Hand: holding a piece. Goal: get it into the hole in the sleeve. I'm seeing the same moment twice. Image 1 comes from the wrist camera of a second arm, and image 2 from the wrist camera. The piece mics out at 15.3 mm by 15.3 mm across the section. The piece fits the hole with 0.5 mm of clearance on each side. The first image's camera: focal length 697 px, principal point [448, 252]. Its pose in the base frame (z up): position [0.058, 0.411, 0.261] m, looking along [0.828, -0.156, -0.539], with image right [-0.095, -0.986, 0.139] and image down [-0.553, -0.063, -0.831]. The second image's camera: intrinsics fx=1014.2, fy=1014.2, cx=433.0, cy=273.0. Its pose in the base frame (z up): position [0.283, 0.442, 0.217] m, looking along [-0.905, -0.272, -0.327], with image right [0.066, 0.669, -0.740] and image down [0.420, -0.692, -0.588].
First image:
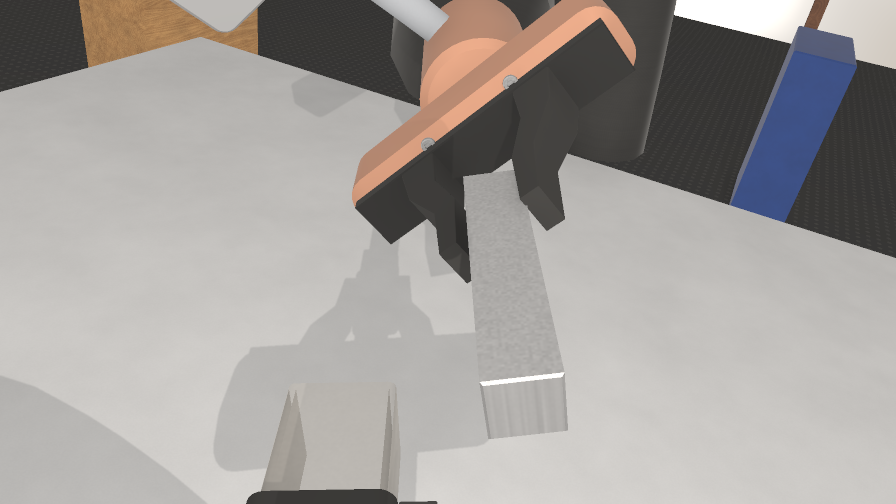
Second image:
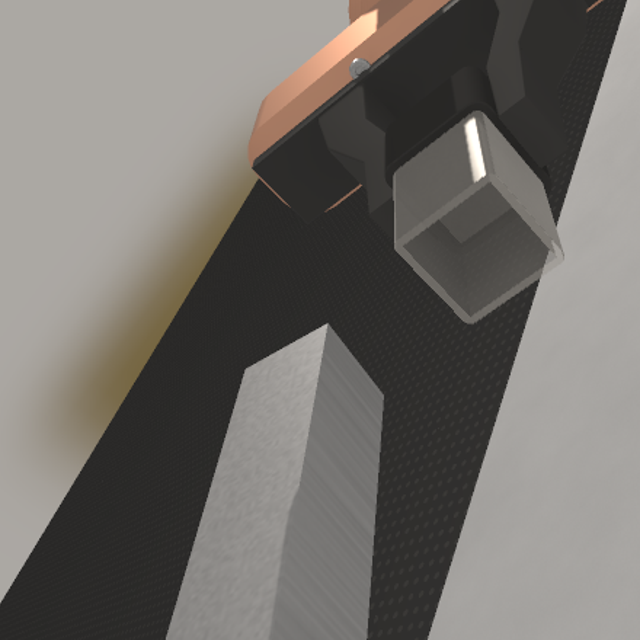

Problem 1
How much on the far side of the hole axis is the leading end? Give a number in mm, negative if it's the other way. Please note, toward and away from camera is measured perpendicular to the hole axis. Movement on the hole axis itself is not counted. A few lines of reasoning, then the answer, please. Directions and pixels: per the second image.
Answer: The second image: leading end at [315, 380], hole at [479, 251]
The first image: leading end at [525, 409], hole at [346, 422]
Let g be the gap along the axis, d the offset away from the second image's camera, and s the offset to the right in the second image
s ≈ -24.9 mm
In the second image it looks 15.6 mm out along the axis: 0.49 g + 0.86 d + 0.15 s = 15.6
In the first image it looks 6.4 mm out along the axis: 0.7 g - 0.44 d - 0.55 s = 6.4
Solving: g = 2.7 mm, d = 20.9 mm
Final answer: 20.9

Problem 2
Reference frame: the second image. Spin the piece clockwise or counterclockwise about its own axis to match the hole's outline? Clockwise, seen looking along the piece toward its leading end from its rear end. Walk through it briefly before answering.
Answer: Across its leading end, its midline runs from [278, 400] to [353, 359]
Matched to the hole, that would run from [281, 404] to [350, 355]
So it's rolled about 7° clockwise
Final answer: counterclockwise

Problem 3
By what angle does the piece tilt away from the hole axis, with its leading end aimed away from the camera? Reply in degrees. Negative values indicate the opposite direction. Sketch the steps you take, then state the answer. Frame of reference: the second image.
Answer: Leading end at [315, 380]
30 mm back along its center line: [292, 510]
If it were straight, that would be at [300, 519]
The difference has a component of 9.0 px toward the camera
At about 5.79 px/mm, that's 9.0 / 5.79 = 1.6 mm
Its rear end leans asin(1.6 / 30) = 3° that way, so its leading end points away from the camera
Final answer: 3

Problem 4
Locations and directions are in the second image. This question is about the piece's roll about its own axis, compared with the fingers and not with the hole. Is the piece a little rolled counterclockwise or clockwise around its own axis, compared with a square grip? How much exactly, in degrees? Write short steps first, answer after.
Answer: Across its leading end, its midline runs from [278, 400] to [353, 359]
Square in the fingers, that would run from [269, 381] to [361, 379]
So it's rolled about 31° counterclockwise
Final answer: counterclockwise, 31°
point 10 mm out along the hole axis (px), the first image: [352, 384]
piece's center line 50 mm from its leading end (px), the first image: [502, 255]
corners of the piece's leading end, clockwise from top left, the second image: [251, 367], [327, 325], [379, 392], [304, 431]
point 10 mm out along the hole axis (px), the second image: [485, 287]
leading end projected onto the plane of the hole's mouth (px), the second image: [316, 369]
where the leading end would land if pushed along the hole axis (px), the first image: [527, 419]
